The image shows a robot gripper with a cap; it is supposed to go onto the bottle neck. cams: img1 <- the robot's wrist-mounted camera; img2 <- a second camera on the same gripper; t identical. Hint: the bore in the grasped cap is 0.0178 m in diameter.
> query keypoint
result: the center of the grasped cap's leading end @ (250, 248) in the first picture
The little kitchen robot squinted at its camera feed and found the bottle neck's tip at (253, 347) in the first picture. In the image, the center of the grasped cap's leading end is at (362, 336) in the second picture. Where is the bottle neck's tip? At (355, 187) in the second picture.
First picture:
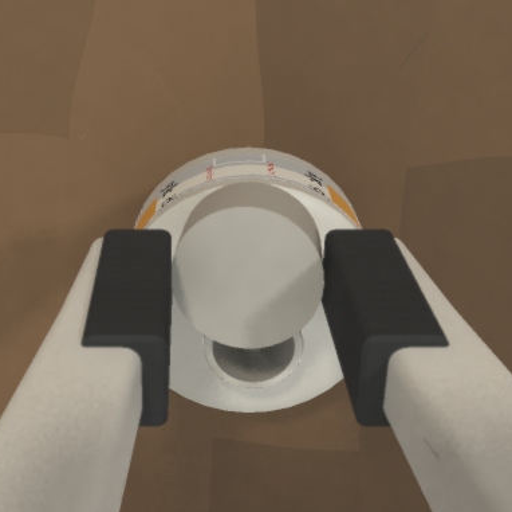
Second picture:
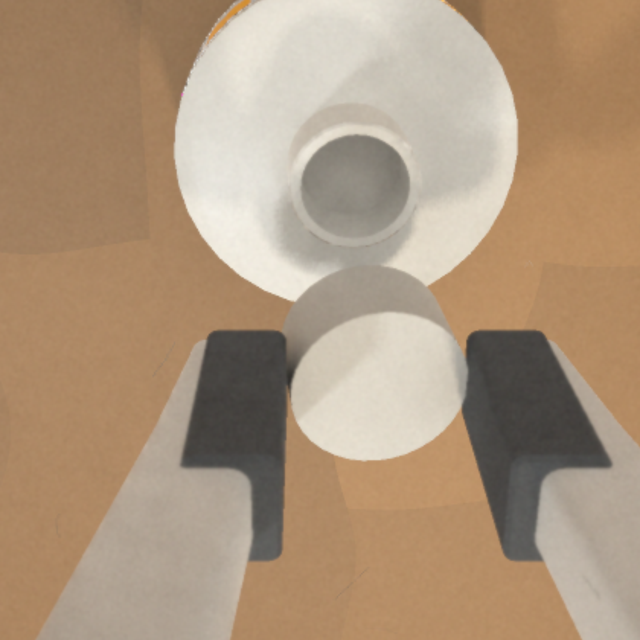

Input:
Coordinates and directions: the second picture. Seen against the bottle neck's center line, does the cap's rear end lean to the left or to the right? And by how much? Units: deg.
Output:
4 degrees right
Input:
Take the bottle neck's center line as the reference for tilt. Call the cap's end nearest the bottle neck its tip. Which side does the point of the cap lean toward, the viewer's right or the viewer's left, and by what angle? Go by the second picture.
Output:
The viewer's left, 4°
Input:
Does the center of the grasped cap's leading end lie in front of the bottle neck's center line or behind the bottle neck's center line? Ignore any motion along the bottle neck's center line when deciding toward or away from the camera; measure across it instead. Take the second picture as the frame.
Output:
behind
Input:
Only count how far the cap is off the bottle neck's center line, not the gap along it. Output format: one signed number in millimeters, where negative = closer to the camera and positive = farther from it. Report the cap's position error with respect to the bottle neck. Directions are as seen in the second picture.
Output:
20
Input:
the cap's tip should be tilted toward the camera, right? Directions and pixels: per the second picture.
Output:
no
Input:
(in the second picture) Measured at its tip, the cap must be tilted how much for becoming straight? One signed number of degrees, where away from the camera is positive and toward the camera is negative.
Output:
+5°
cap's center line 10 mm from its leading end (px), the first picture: (247, 274)
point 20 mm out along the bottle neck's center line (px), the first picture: (259, 425)
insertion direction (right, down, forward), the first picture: [0.03, -0.35, 0.94]
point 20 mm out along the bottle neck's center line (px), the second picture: (370, 249)
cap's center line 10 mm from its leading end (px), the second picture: (377, 380)
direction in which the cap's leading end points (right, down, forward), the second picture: [-0.13, -0.46, 0.88]
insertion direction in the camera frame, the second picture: [-0.03, -0.40, 0.92]
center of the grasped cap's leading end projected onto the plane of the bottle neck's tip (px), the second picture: (360, 327)
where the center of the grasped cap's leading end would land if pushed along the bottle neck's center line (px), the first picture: (249, 240)
